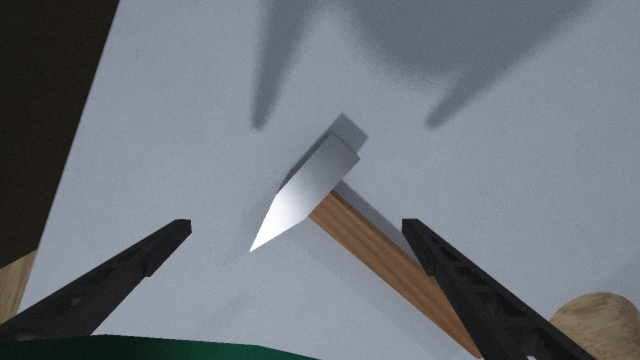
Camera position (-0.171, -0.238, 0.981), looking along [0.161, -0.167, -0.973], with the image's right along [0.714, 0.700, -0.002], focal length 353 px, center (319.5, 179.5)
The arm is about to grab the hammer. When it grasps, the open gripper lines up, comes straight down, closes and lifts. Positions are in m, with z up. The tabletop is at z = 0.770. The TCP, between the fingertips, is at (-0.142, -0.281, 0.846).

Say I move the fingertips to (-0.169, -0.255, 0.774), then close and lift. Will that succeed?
No.

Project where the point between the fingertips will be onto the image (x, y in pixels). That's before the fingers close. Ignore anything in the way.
(301, 121)

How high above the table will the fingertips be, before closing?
0.004 m

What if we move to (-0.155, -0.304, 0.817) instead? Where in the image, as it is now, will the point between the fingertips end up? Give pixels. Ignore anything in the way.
(247, 218)

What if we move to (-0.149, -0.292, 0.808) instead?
(275, 203)
